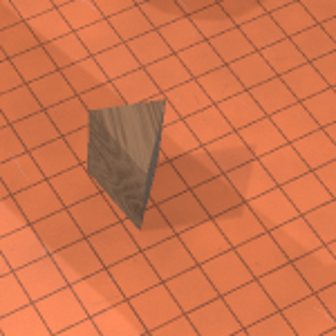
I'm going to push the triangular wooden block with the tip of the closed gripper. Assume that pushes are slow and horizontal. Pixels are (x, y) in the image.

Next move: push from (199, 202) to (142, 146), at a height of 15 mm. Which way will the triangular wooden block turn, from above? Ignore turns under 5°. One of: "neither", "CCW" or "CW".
CCW
